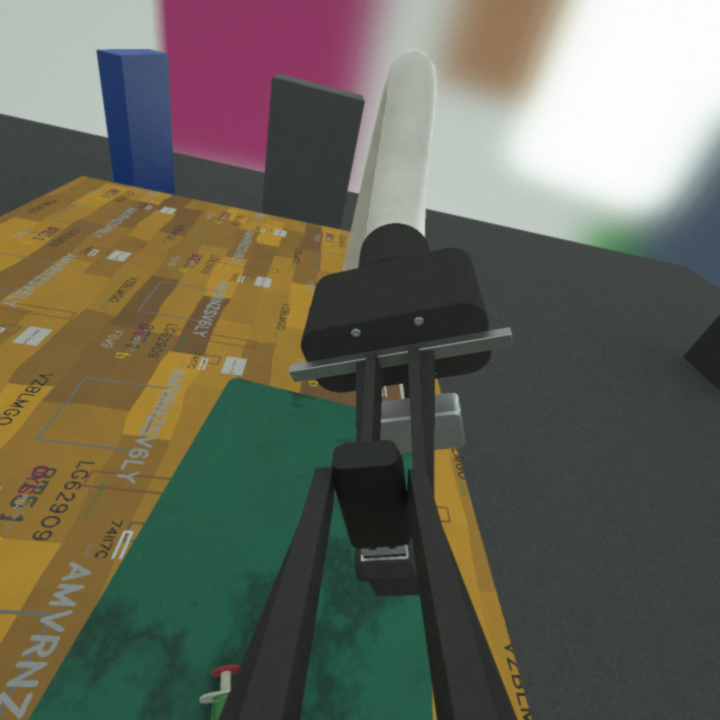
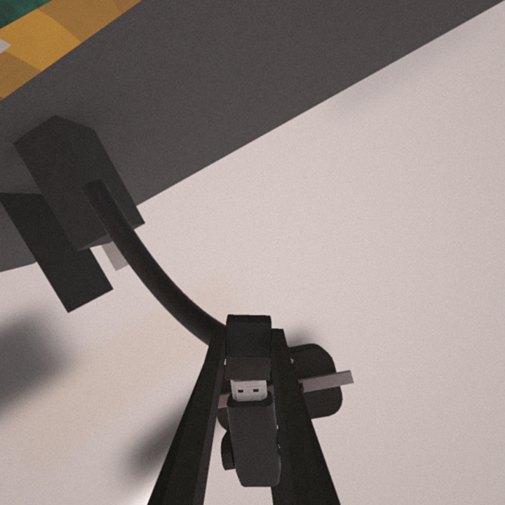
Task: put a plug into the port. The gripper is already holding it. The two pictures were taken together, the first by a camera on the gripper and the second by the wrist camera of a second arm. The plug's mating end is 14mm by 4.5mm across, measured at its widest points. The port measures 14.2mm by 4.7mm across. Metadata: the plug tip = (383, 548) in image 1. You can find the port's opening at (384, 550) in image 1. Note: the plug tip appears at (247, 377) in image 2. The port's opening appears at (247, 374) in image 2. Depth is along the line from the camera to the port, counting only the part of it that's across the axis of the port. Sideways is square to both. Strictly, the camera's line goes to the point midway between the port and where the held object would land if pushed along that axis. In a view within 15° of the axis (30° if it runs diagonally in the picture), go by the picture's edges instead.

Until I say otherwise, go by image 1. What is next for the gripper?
Tilt the plug's back end 7° left and 3° farther from the camera, pivoting on its tip. Twist it 5° clockwise, as seen from its back end. Then slide it straight in.
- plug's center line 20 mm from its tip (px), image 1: (376, 513)
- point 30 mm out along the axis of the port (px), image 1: (360, 496)
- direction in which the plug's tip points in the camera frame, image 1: [0.14, 0.79, 0.59]
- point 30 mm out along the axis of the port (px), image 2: (246, 440)
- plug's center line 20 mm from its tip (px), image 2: (252, 421)
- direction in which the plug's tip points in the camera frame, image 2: [-0.11, -0.98, -0.15]
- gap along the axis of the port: 1.2 mm
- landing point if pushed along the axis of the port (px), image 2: (247, 374)
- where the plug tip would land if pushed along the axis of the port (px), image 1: (384, 550)
